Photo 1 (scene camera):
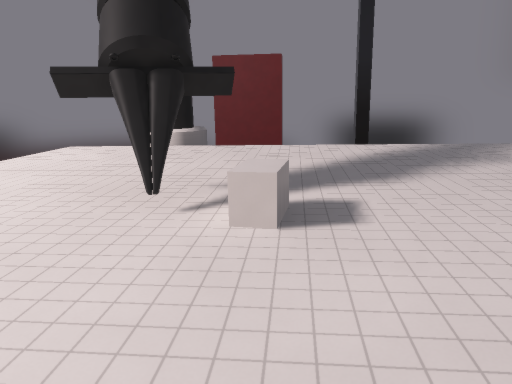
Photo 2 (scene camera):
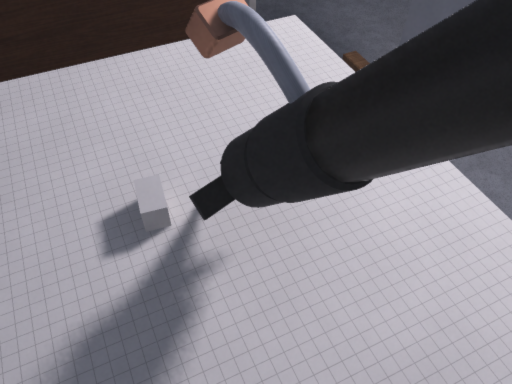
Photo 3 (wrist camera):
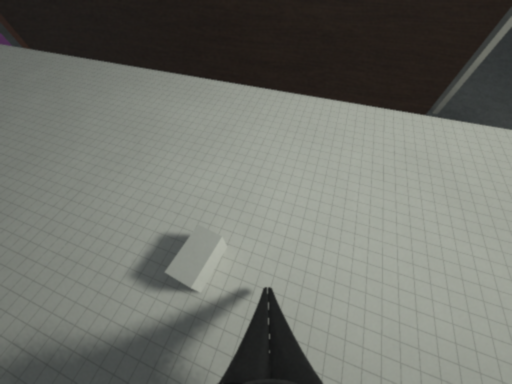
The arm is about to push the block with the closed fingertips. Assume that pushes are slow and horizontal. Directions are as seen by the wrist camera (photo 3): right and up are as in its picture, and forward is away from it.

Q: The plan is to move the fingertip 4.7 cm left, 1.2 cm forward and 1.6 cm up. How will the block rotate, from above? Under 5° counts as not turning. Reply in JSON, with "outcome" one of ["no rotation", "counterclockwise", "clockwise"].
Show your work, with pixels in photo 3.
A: The push goes from (267, 289) to (207, 261).
In photo 3, it goes mostly left.
The center of mass is at (199, 258).
The push's line passes through the center of mass.
Pushing left, through the center of mass, slides it with almost no turn.
Answer: {"outcome": "no rotation"}

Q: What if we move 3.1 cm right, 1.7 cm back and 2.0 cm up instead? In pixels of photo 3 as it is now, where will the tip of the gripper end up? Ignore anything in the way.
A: (317, 271)
